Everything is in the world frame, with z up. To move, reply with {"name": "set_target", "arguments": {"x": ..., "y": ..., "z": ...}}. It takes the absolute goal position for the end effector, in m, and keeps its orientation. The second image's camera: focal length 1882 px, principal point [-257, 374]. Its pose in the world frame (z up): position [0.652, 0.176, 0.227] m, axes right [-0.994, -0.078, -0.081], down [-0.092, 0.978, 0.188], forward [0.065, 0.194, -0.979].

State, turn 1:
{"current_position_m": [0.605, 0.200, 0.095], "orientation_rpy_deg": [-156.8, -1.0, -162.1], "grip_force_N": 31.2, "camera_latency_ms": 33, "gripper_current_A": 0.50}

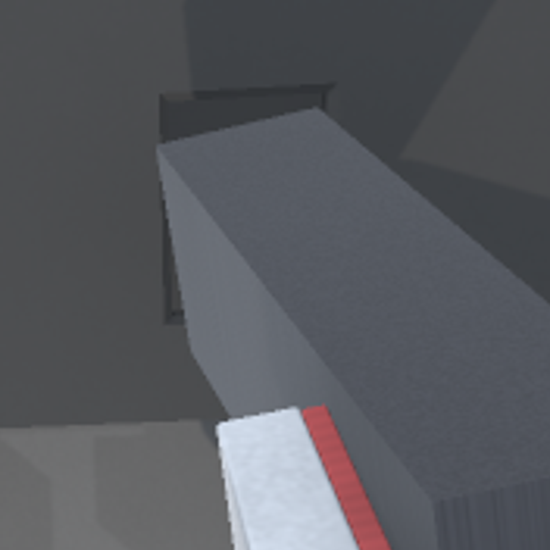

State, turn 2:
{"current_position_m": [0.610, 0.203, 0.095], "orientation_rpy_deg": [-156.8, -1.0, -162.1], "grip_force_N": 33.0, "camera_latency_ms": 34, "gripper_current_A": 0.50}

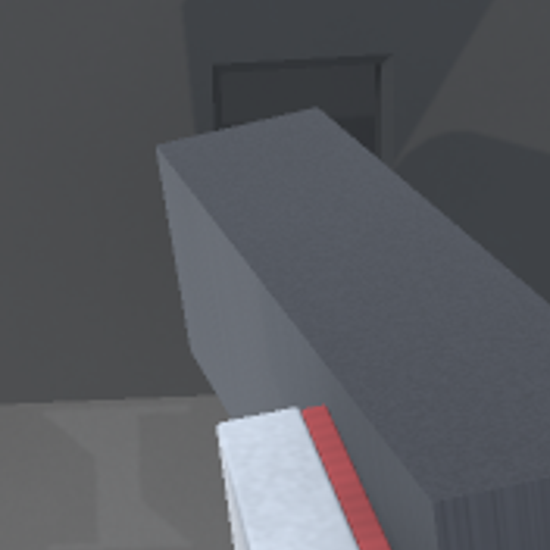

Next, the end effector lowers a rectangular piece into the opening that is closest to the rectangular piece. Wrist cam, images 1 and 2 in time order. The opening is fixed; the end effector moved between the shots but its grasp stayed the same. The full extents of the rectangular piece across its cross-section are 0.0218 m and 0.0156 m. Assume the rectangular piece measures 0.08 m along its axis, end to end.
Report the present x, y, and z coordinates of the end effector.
[0.610, 0.203, 0.095]
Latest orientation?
[-156.8, -1.0, -162.1]
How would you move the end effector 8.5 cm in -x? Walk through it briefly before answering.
Now at [0.610, 0.203, 0.095]
Move by [-0.085, 0.000, 0.000]
x: 0.610 - 0.085 = 0.525
y: 0.203 + 0.000 = 0.203
z: 0.095 + 0.000 = 0.095
So: {"name": "set_target", "arguments": {"x": 0.525, "y": 0.203, "z": 0.095}}
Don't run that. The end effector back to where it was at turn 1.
{"name": "set_target", "arguments": {"x": 0.605, "y": 0.200, "z": 0.095}}
